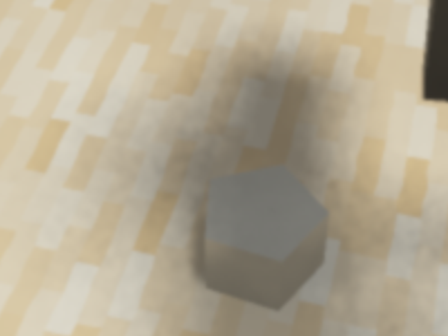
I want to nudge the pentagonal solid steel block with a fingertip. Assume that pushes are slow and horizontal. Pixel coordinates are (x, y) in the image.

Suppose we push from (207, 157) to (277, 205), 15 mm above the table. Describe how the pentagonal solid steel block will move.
It slides, and turns clockwise by about 25° (seen from above).
